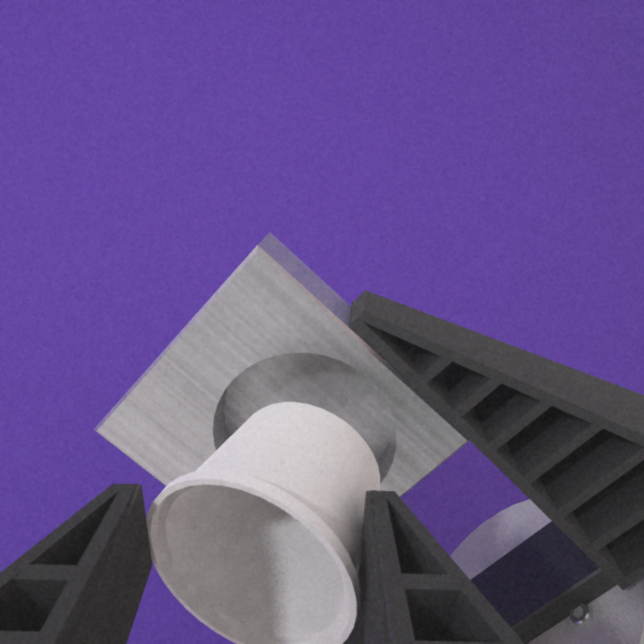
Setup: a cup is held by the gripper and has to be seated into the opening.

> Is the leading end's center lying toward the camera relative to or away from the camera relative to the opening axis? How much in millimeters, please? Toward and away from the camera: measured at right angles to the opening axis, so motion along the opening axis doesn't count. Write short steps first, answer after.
Leading end at (306, 467), opening at (303, 438)
Gap along the axis ≈ 12.5 mm
Pushed straight in, it lands at (312, 434)
Its miss has a component of 5.9 px toward the camera
Scale that way ≈ 4.09 px/mm
Offset = 5.9 / 4.09 = 1.4 mm
Answer: toward, 1.4 mm
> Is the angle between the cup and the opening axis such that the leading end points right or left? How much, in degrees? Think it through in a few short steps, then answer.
Leading end at (306, 467)
20 mm back along its center line: (261, 544)
If it were straight, that would be at (295, 538)
The difference has a component of 31.9 px left
At about 6.25 px/mm, that's 31.9 / 6.25 = 5.1 mm
Its back end leans asin(5.1 / 20) = 15° that way, so its leading end points right
Answer: right, 15 degrees
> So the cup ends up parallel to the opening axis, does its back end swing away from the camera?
no
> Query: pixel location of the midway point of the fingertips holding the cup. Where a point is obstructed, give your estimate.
(255, 528)
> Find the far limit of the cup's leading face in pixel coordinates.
(299, 520)
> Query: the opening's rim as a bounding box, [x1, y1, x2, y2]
[213, 353, 395, 515]
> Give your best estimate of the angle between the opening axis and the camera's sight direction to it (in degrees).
31 degrees
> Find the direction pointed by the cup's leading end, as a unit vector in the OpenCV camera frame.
[0.35, -0.40, 0.84]
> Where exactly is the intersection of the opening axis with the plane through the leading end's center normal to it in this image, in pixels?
(297, 471)
